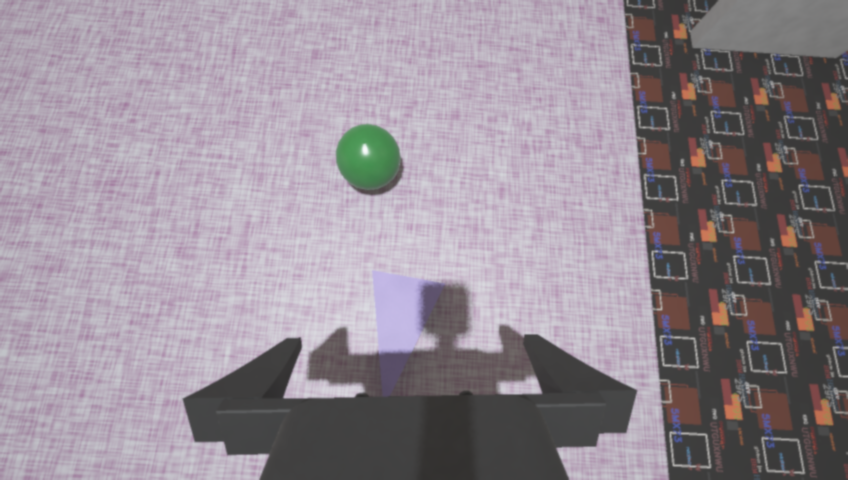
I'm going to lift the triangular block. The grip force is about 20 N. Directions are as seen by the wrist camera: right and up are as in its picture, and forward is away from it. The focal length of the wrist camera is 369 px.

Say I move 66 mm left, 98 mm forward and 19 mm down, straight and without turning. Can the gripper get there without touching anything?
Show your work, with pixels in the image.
Path of the gripper's tip: (413, 340) to (327, 329)
Height above the table: 94 mm to -7 mm
After 92 mm, a finger hits the triangular block at (420, 333).
Answer: No
